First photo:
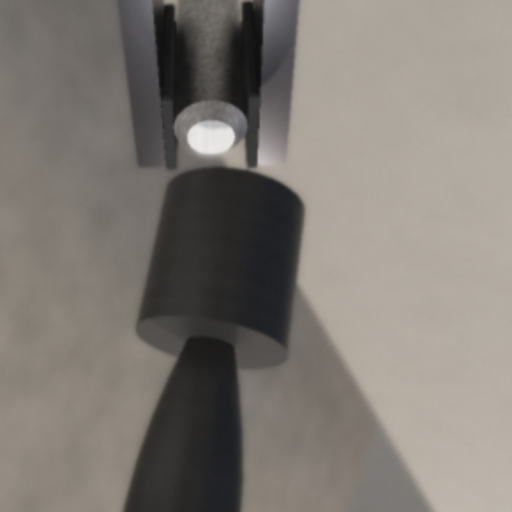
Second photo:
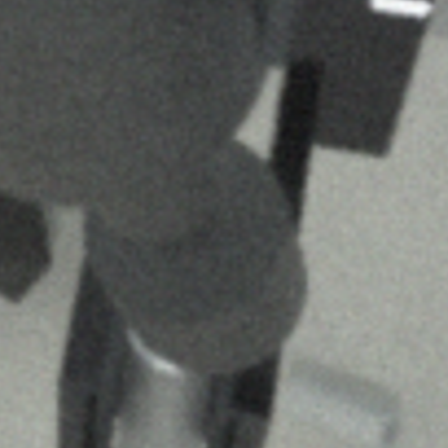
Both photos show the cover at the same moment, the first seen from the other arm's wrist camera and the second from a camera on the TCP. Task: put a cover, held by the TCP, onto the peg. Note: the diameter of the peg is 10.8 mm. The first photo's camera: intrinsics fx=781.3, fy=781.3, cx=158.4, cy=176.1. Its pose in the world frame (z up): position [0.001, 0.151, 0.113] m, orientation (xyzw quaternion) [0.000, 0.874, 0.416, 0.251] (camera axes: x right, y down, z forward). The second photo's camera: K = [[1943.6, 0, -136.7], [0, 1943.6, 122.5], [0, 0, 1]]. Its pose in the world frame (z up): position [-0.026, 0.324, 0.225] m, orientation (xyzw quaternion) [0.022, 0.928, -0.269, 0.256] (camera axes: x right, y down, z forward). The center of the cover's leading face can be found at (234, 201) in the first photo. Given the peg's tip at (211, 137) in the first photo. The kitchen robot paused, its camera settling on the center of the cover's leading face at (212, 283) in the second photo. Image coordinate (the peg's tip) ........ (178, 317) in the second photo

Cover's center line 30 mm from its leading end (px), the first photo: (197, 423)
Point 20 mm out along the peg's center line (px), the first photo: (213, 246)
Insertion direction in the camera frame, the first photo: [0.03, -0.73, 0.68]
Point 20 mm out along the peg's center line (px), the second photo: (191, 227)
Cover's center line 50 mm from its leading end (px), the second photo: (128, 110)
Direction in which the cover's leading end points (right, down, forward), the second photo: [0.30, 0.35, 0.89]
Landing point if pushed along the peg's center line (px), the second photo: (204, 332)
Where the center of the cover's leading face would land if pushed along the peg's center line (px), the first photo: (231, 143)
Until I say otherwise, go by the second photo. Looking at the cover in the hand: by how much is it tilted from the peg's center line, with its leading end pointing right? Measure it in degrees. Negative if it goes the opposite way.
10
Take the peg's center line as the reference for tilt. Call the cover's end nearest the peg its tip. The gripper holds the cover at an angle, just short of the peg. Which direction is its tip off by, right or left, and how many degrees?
Right, 10 degrees
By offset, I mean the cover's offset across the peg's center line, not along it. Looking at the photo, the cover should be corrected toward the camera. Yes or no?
No
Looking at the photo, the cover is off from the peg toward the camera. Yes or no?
Yes
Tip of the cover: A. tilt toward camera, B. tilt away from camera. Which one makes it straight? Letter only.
A
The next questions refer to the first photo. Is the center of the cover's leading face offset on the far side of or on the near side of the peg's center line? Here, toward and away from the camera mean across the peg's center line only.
Far side
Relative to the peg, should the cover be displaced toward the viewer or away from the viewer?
Toward the viewer
